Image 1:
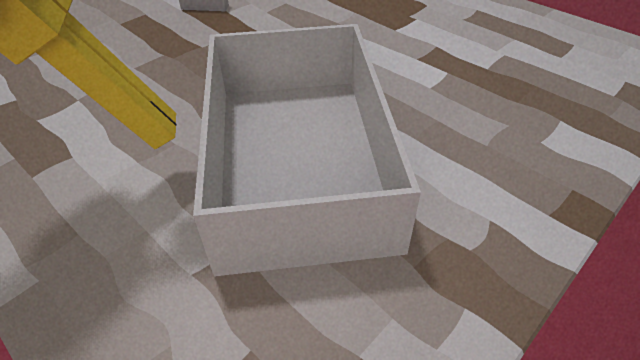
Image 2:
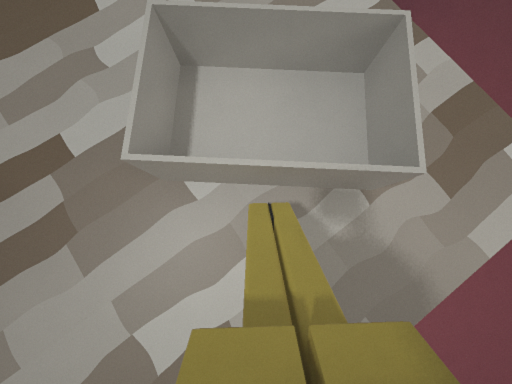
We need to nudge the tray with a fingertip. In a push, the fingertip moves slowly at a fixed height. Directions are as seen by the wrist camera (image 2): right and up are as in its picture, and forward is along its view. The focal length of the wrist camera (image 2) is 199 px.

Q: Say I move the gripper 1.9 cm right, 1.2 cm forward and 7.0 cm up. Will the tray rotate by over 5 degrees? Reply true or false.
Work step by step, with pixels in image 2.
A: The push goes from (269, 214) to (293, 122).
In image 2, it goes mostly up.
The center of mass is at (271, 111). Projected to the push's height, it's at (273, 97).
The push's line passes right of the center of mass.
Pushing up, right of the center of mass, turns it counterclockwise.
Answer: true
